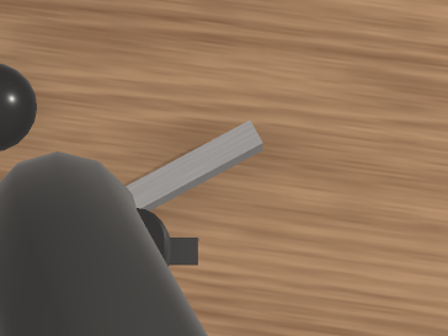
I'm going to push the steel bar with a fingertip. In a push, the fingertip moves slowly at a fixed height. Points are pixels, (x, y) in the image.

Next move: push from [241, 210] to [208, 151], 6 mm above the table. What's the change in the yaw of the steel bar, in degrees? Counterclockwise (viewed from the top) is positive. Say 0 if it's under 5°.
27
